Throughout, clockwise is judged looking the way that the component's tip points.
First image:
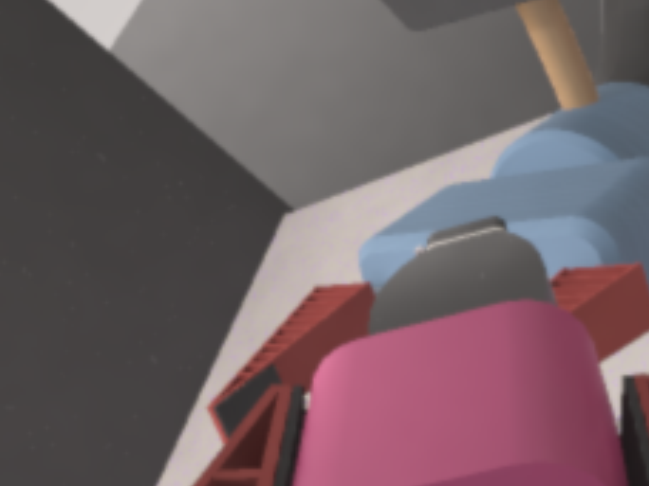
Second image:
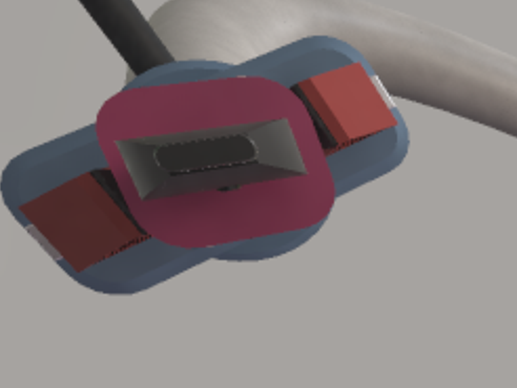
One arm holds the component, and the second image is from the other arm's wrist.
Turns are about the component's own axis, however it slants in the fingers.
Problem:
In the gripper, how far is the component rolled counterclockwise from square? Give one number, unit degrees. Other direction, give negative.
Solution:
16
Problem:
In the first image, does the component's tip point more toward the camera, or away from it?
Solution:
away
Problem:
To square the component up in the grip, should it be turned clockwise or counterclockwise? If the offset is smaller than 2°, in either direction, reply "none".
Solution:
clockwise
